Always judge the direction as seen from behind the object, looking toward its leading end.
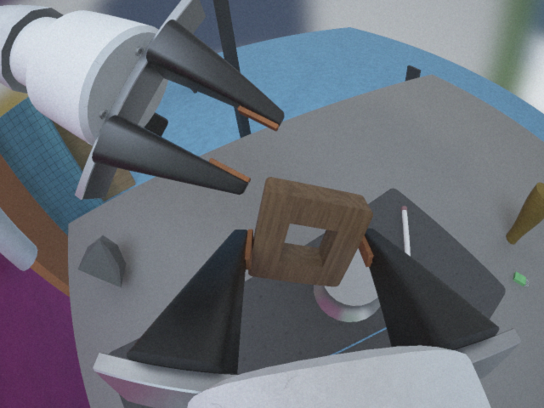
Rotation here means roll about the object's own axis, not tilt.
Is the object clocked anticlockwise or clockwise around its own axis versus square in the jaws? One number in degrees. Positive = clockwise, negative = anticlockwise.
12
